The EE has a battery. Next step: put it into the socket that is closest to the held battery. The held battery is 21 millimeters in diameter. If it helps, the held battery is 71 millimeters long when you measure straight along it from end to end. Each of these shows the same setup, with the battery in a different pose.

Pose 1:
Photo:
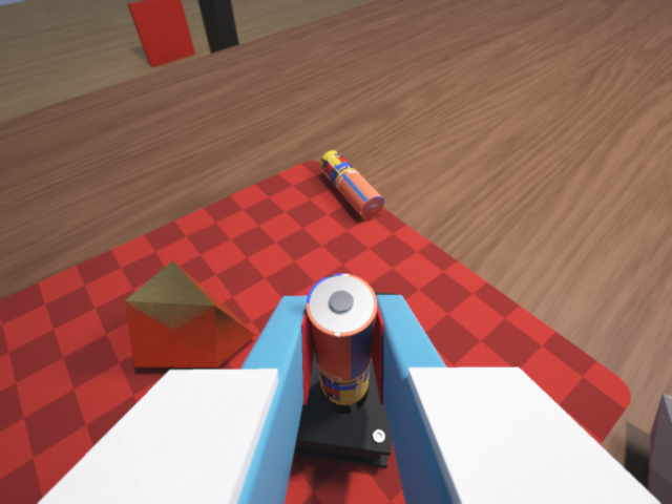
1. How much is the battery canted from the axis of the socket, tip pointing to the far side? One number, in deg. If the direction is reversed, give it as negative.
6
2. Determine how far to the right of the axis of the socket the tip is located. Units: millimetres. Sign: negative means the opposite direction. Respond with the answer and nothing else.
0.0
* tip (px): (344, 380)
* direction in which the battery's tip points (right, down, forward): [0.03, 0.60, 0.80]

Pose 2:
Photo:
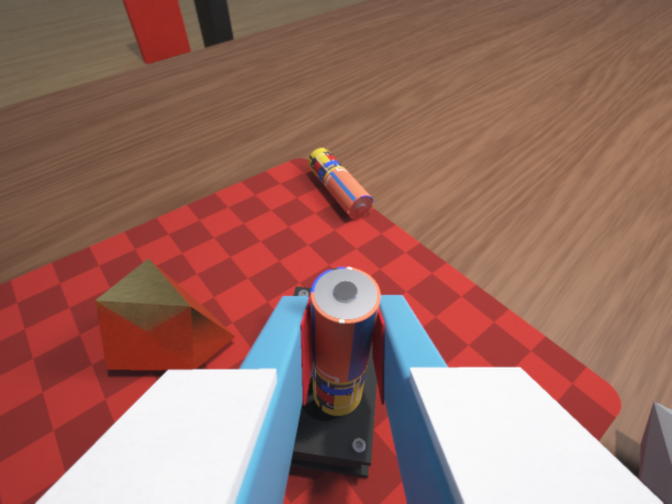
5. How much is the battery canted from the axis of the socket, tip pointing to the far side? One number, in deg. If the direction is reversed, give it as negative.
0
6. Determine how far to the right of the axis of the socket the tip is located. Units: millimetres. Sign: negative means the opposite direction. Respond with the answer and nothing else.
5.7
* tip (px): (337, 391)
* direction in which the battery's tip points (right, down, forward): [-0.03, 0.69, 0.73]

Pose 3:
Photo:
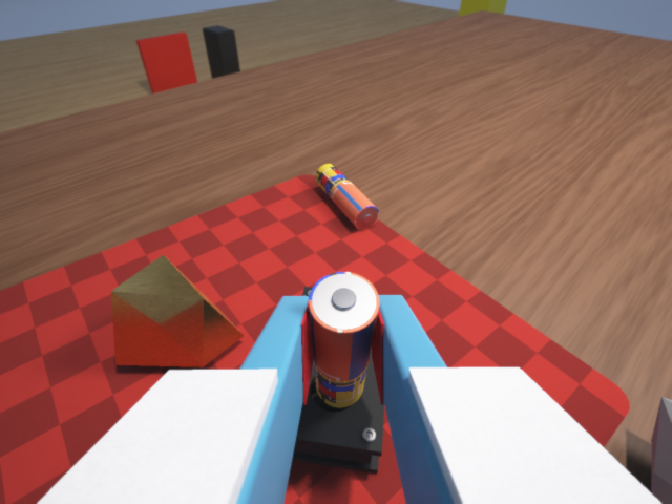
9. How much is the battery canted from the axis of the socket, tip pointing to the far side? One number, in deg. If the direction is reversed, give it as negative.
10
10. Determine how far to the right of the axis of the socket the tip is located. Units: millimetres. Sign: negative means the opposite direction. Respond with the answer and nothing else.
2.3
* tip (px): (339, 383)
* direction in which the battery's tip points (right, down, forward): [-0.01, 0.62, 0.78]

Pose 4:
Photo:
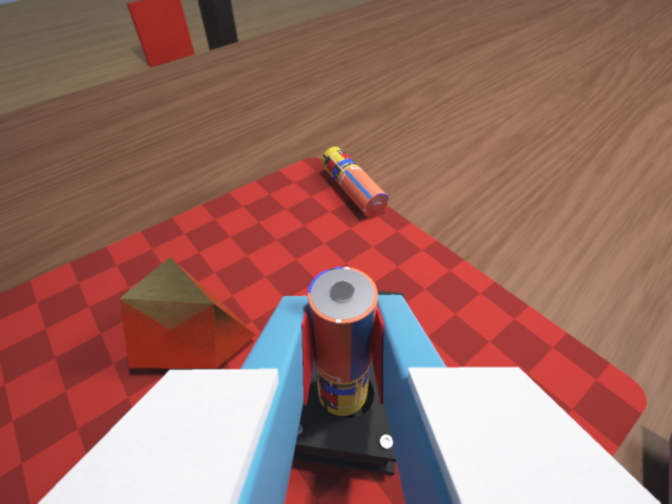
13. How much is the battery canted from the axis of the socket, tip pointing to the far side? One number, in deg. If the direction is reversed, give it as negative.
0
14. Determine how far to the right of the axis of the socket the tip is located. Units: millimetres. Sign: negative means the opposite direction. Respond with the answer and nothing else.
-3.1
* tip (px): (342, 391)
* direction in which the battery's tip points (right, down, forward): [0.01, 0.69, 0.73]

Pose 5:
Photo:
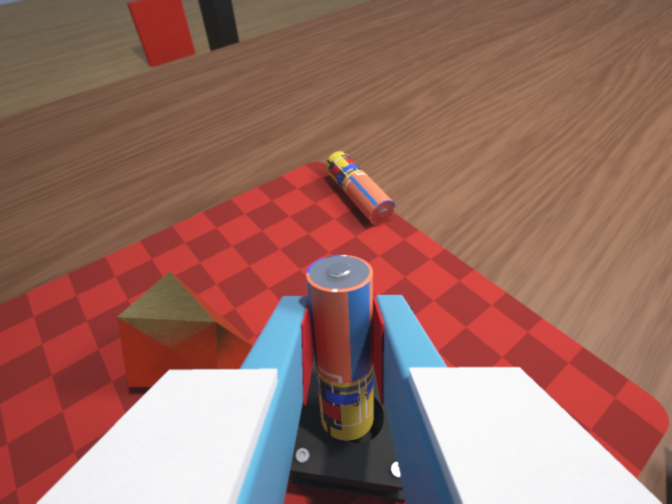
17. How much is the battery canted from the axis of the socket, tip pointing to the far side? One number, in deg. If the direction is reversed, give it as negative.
-17
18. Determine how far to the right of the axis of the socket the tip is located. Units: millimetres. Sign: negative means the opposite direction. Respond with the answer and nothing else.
-4.5
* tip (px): (347, 417)
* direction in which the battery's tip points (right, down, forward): [0.05, 0.87, 0.50]
